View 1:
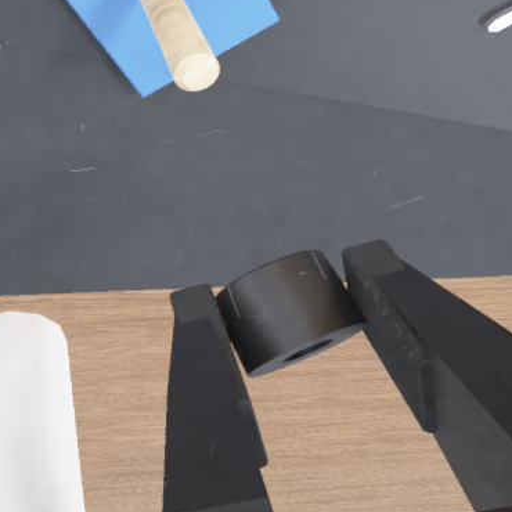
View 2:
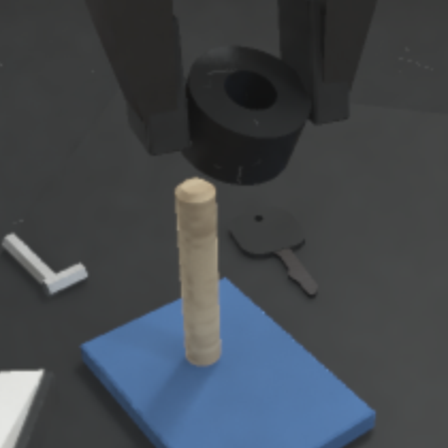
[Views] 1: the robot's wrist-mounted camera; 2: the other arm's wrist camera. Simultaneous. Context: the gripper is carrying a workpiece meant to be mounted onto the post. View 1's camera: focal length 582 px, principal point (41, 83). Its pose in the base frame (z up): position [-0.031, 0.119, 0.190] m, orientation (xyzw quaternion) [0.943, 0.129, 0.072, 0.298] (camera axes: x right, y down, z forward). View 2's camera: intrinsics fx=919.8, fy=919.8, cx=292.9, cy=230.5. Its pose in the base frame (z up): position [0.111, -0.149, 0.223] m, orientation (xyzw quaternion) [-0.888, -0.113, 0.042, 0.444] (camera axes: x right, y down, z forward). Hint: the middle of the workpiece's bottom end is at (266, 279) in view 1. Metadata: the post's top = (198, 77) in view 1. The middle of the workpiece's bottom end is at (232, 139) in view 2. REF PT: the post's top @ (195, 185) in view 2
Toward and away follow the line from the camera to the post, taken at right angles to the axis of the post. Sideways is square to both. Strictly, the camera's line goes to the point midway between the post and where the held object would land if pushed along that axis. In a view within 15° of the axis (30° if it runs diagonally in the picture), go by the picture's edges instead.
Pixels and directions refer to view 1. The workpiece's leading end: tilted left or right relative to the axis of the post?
Left
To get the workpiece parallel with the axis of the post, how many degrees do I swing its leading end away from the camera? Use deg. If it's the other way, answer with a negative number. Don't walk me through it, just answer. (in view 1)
20
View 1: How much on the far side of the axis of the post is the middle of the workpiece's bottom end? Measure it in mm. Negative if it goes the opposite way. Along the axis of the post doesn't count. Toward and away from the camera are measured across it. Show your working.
View 1: leading end at (266, 279), post at (198, 77)
View 2: leading end at (232, 139), post at (195, 185)
Let g be the gap along the axis, d the offset away from view 1's camera, and s the offset to the right in view 1
s ≈ -5.2 mm
In view 1 it looks 48.5 mm out along the axis: 0.63 g + 0.77 d + 0.02 s = 48.5
In view 2 it looks 10.3 mm out along the axis: 0.83 g - 0.51 d + 0.23 s = 10.3
Solving: g = 35.0 mm, d = 34.5 mm
So: 34.5
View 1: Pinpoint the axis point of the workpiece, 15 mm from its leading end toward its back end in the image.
(304, 345)
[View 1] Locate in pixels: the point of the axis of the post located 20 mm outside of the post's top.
(224, 129)
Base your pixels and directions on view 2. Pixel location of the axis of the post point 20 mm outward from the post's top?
(192, 124)
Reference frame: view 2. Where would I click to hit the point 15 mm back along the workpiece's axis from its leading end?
(249, 94)
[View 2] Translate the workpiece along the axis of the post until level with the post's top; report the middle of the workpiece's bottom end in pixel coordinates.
(234, 258)
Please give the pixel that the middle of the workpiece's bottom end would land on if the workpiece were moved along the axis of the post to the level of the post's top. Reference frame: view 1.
(219, 171)
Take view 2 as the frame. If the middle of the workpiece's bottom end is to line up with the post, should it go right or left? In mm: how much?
Left, 9.9 mm
